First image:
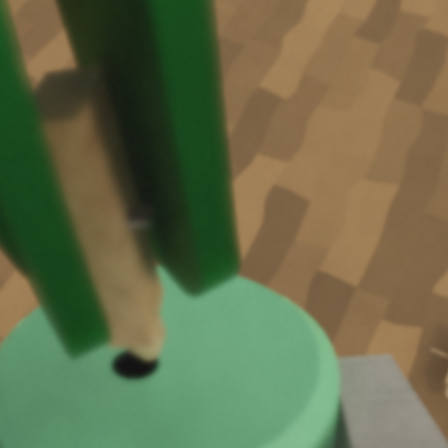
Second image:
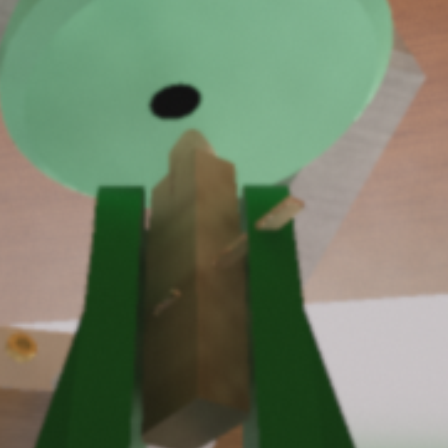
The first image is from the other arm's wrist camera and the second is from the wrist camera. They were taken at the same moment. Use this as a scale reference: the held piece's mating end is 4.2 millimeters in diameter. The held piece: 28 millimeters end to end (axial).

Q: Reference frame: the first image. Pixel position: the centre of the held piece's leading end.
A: [150, 352]

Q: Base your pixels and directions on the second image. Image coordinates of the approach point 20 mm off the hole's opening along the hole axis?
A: [223, 289]

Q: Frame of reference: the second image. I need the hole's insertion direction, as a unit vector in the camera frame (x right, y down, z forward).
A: [-0.19, -0.79, 0.58]

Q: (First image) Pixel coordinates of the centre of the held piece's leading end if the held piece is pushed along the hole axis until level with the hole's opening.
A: [152, 371]

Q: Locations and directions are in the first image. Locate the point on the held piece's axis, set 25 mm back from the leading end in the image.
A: [71, 128]

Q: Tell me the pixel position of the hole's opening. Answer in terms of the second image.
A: [175, 102]

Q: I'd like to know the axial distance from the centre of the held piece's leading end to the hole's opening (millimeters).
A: 2.5 mm

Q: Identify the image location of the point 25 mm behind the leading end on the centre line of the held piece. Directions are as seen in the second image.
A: [193, 390]

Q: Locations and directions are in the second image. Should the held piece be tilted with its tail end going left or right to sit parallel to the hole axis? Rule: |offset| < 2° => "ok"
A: right

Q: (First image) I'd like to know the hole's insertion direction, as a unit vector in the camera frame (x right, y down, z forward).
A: [0.01, 0.95, 0.33]

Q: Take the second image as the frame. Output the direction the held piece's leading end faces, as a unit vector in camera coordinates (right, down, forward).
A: [0.00, -0.81, 0.58]

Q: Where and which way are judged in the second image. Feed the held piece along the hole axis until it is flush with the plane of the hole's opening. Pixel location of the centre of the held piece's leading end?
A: [186, 114]

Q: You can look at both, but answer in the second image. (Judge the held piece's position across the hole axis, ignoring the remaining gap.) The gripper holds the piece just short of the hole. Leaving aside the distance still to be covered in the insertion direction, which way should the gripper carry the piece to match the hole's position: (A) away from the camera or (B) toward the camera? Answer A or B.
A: B

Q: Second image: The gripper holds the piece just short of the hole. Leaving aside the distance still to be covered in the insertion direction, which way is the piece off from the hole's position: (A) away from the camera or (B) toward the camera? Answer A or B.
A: A

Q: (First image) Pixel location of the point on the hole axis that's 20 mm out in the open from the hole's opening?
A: [114, 187]

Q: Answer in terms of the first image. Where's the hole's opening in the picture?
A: [135, 363]

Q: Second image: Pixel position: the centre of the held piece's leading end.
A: [192, 135]

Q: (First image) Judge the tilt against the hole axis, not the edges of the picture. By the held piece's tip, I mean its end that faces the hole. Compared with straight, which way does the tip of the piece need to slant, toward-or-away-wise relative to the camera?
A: Toward the camera
